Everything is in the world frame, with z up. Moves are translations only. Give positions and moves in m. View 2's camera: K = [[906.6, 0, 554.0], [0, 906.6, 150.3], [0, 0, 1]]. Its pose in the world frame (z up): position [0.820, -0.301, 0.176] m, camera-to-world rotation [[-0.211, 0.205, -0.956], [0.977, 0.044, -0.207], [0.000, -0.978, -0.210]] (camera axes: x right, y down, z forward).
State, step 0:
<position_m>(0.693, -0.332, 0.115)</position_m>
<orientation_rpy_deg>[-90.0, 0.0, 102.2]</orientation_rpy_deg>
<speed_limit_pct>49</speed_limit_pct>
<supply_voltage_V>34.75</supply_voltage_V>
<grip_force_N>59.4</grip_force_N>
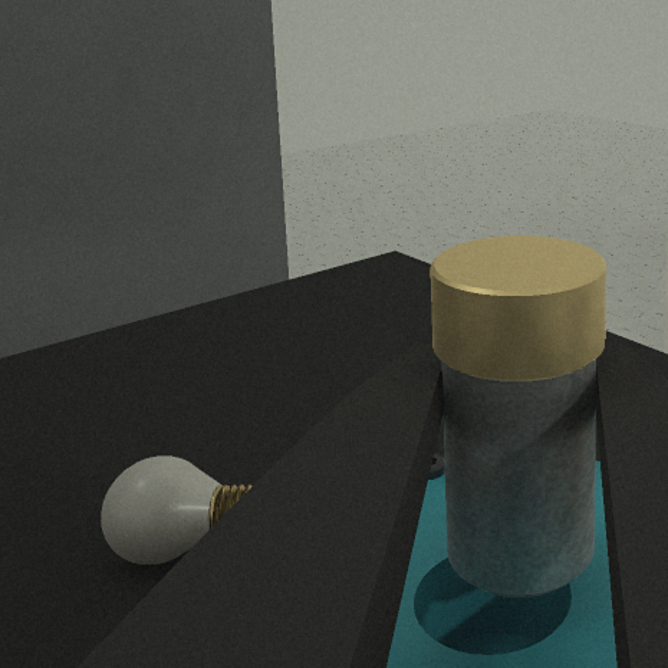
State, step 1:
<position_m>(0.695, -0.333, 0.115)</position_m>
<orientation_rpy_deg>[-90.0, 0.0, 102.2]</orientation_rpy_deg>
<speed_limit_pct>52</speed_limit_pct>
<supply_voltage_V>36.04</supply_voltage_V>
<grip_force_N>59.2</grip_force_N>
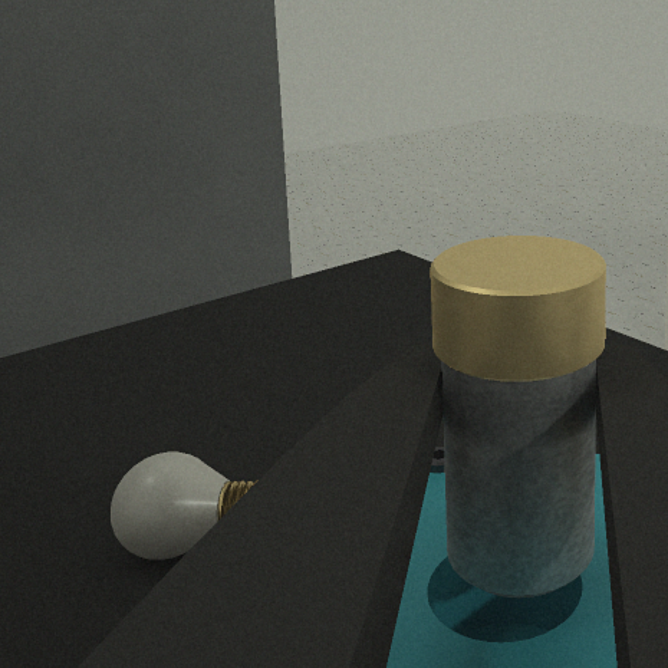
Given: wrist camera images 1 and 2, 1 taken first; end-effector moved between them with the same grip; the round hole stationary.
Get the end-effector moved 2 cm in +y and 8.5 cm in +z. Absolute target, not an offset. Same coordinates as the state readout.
(0.695, -0.313, 0.200)
